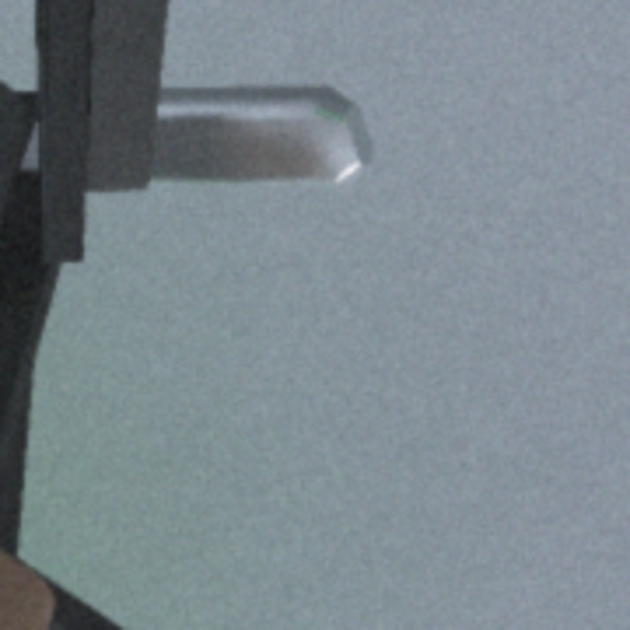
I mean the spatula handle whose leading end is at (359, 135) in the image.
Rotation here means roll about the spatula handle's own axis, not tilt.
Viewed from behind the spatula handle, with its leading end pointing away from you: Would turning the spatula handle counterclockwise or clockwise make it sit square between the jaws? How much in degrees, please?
Clockwise, 31 degrees
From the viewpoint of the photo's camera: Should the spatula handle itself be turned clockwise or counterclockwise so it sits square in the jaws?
Counterclockwise
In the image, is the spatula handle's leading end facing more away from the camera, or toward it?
Toward
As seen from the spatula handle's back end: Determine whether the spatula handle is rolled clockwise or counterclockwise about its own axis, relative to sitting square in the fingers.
Counterclockwise
